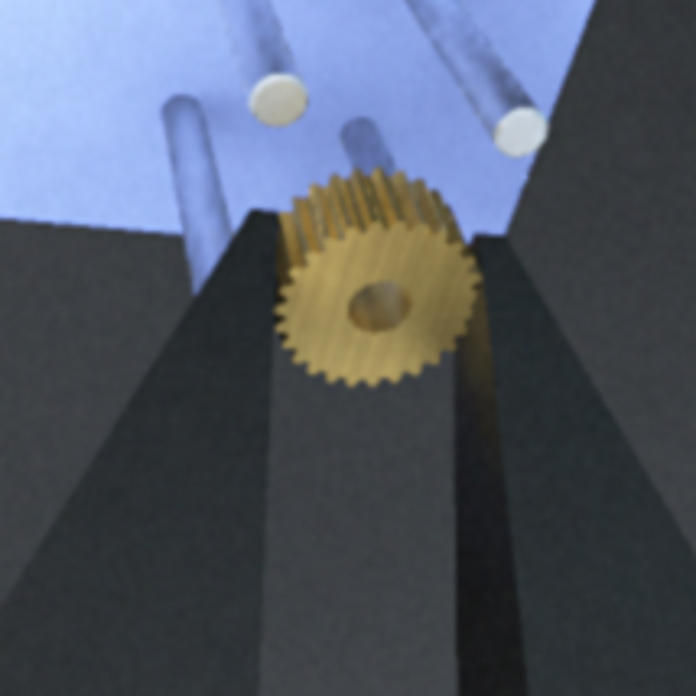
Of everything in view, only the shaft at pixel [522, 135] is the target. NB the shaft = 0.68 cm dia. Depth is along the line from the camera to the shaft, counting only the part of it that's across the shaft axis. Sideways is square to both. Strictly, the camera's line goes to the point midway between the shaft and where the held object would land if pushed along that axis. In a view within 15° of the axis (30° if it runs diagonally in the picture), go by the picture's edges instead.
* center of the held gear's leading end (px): (361, 250)
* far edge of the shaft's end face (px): (530, 152)
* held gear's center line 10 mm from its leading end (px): (379, 305)
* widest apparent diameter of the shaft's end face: 49 px
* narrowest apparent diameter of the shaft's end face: 38 px
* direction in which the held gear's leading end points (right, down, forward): [-0.19, -0.57, 0.80]
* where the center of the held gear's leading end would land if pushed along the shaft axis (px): (341, 199)
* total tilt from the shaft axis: 2.3°
